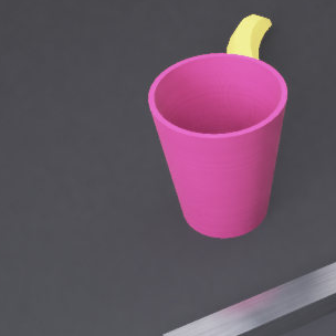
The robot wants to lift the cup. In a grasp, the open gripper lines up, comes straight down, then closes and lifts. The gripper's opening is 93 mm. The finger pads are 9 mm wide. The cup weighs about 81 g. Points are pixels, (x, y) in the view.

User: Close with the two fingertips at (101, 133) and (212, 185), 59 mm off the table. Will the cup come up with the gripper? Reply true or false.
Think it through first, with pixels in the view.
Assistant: Way in: a finger hits the cup at (214, 134).
Answer: false
